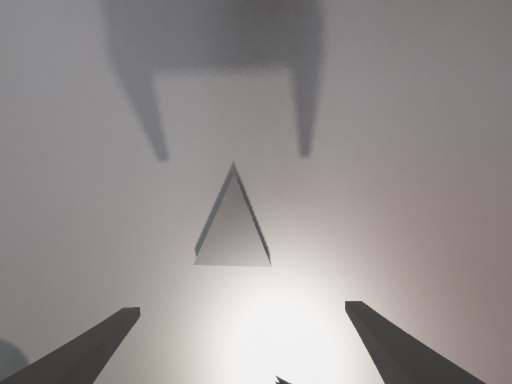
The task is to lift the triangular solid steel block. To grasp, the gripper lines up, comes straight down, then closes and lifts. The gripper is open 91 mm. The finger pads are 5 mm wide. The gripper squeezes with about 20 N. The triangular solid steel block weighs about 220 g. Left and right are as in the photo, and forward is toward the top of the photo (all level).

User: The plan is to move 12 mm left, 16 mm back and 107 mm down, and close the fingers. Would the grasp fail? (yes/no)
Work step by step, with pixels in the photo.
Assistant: Open fingertips: [171, 276] and [293, 273]
Their height above the table: 6 mm
Way in: clear.
Between the pads: nothing. They close 5 mm to the side of it.
Answer: yes

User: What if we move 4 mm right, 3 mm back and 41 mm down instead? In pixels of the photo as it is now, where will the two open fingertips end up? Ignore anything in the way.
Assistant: [172, 288] and [334, 284]

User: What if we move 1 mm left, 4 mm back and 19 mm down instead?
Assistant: [150, 303] and [332, 298]
